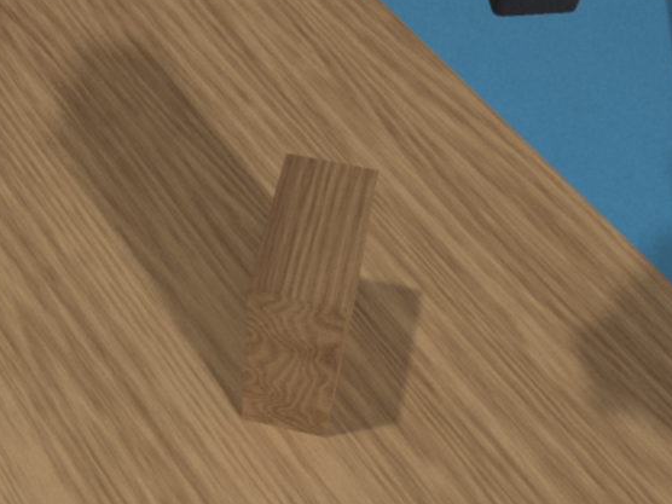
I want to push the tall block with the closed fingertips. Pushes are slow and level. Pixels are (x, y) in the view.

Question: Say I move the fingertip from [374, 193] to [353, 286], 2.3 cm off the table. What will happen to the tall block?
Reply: It slides, and turns clockwise by about 40° (seen from above).
